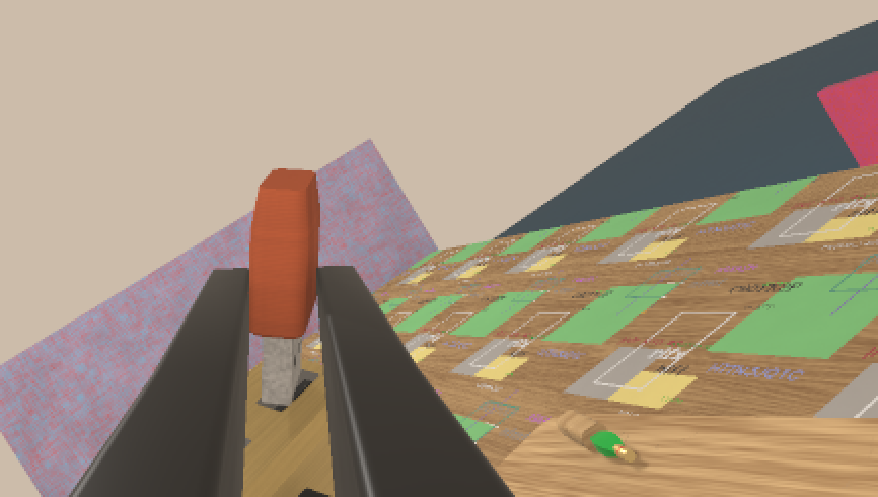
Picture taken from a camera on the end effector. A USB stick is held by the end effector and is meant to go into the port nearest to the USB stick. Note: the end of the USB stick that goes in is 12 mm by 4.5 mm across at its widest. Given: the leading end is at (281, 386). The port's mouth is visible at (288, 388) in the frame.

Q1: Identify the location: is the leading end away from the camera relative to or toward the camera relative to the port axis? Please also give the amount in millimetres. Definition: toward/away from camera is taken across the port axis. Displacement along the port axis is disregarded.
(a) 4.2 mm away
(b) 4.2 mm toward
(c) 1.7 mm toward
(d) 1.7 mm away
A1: c
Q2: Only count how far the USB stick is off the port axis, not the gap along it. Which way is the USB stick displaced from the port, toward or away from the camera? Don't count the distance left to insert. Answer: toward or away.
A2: toward
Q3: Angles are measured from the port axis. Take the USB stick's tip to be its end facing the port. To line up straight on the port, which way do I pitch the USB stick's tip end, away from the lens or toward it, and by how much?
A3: Away from the lens, 4.4°
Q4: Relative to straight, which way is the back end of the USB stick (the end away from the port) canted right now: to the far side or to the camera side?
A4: Far side
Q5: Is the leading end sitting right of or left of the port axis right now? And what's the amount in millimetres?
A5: left, 1.1 mm
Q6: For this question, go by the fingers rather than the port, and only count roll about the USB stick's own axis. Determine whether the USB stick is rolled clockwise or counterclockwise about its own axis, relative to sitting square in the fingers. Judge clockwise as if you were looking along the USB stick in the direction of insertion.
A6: clockwise
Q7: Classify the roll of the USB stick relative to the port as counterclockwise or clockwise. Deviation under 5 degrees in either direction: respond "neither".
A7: counterclockwise
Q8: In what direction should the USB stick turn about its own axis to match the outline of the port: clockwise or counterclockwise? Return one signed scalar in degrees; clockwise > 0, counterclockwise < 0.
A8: 22.2
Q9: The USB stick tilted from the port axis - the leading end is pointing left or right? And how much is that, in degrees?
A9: left, 2.9 degrees
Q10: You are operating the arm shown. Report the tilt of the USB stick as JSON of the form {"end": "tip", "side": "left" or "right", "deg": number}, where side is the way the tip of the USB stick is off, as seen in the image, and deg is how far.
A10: {"end": "tip", "side": "left", "deg": 2.9}
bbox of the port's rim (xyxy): [254, 367, 321, 412]
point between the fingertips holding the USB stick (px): (283, 277)
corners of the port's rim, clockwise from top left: (254, 403), (295, 367), (321, 374), (281, 412)
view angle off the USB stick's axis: 62.7 degrees
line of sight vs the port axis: 58.2 degrees
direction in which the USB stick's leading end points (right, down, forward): [-0.04, 0.96, 0.26]
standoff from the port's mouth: 1.4 mm
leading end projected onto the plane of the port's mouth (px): (282, 394)
